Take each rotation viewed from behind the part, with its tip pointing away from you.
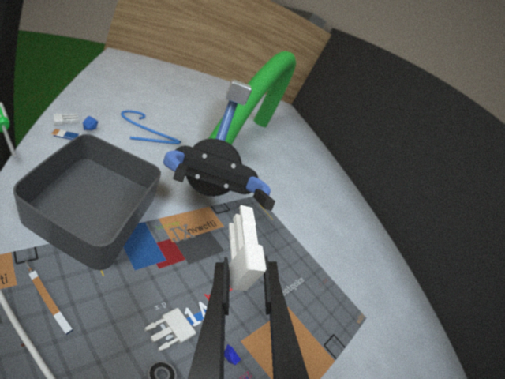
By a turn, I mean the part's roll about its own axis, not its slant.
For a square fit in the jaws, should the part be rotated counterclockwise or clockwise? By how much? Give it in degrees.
Counterclockwise, 26 deg
